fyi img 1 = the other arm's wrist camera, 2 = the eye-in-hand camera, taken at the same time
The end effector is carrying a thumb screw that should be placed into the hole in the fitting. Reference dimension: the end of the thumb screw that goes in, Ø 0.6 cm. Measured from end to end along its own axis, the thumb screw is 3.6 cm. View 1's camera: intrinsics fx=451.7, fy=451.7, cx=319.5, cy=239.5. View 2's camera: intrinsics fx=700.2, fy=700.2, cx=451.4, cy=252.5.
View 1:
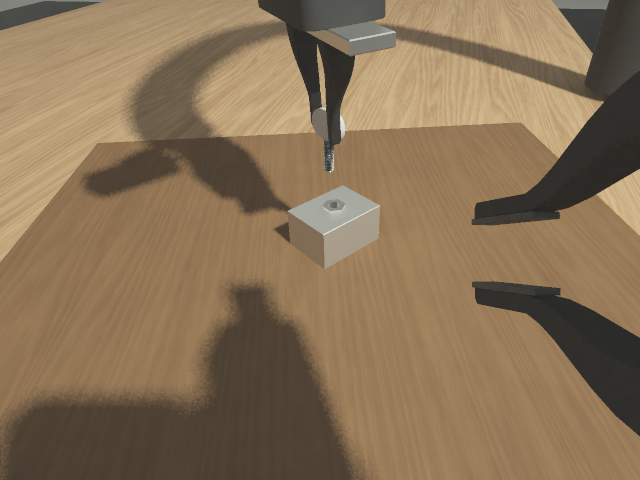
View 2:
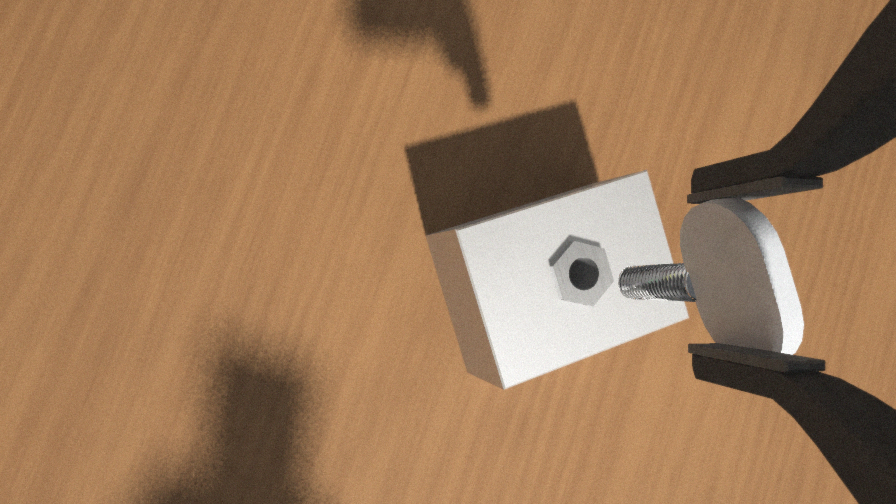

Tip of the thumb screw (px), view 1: (329, 170)
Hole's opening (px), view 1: (334, 204)
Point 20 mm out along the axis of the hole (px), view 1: (333, 176)
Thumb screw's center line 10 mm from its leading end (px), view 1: (328, 154)
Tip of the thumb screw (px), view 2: (631, 282)
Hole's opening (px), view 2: (583, 273)
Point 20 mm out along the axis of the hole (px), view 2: (633, 274)
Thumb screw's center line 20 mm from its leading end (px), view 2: (703, 282)
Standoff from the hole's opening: 25.6 mm
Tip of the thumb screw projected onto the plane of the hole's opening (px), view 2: (568, 280)
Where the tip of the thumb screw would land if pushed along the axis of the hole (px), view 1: (329, 207)
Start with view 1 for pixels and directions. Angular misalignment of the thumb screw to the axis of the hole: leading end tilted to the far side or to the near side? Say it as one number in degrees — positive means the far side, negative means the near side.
-1
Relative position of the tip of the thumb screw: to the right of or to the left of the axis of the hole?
Left
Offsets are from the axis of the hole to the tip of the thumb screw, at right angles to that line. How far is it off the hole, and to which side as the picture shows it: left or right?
2.7 mm to the left
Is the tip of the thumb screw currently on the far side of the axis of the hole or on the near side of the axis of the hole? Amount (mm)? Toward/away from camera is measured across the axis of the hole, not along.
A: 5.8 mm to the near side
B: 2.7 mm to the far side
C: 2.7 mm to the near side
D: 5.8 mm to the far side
C
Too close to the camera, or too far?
Too close.
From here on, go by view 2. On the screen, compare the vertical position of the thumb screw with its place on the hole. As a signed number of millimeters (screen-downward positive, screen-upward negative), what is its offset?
+1.5 mm
